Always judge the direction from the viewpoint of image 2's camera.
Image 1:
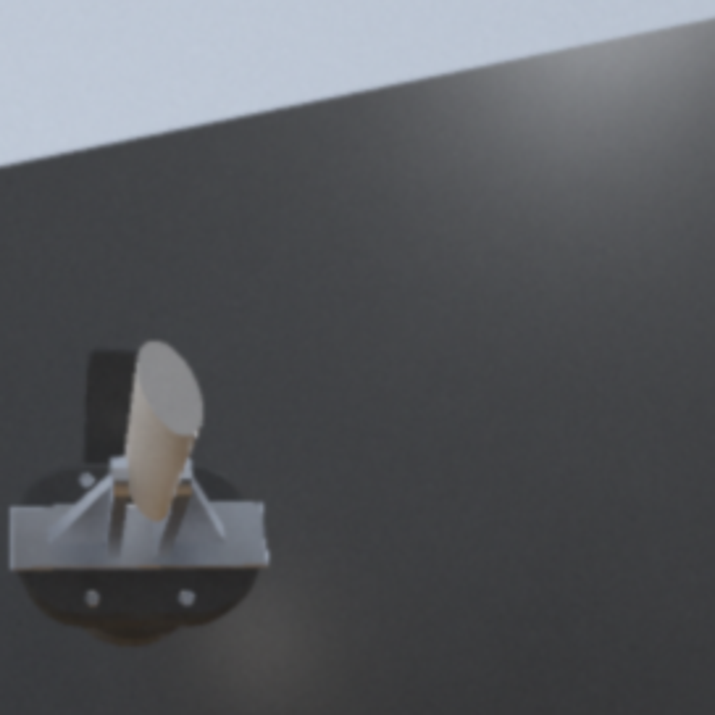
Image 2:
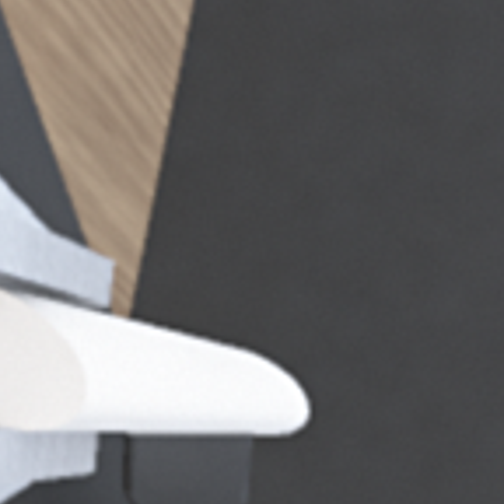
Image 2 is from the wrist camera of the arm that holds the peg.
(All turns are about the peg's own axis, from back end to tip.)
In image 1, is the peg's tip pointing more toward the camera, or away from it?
toward

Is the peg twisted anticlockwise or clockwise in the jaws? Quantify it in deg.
19.6° clockwise

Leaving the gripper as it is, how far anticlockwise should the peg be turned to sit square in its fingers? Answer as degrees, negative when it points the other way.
19.6
